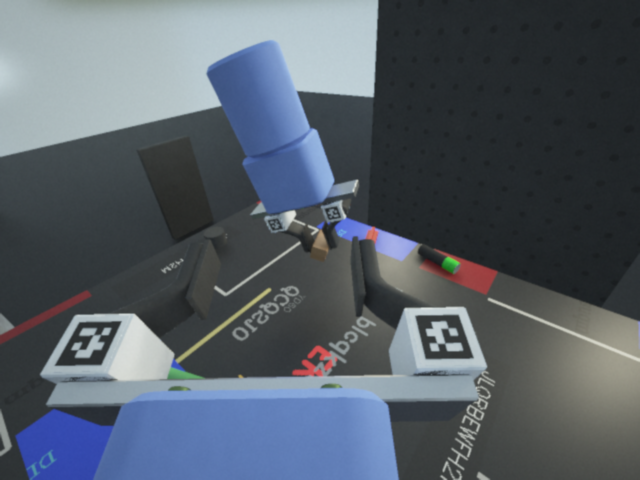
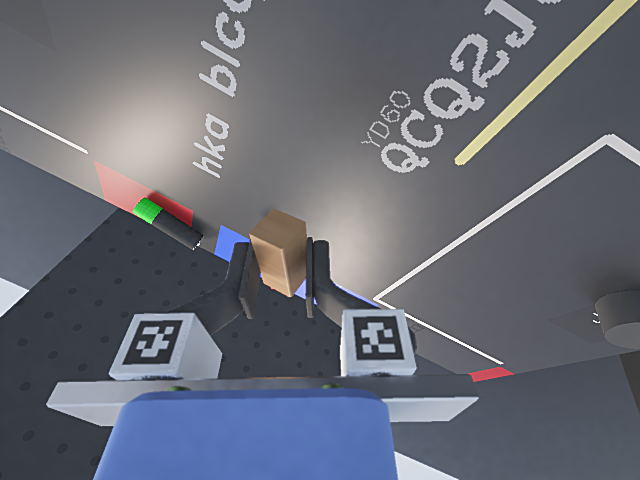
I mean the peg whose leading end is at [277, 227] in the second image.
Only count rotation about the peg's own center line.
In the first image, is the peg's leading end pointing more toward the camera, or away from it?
Toward
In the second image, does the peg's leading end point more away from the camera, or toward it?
Toward
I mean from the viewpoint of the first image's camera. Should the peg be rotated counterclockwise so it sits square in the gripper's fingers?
Yes
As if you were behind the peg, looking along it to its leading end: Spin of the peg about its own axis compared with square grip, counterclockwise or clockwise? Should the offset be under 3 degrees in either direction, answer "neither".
Counterclockwise
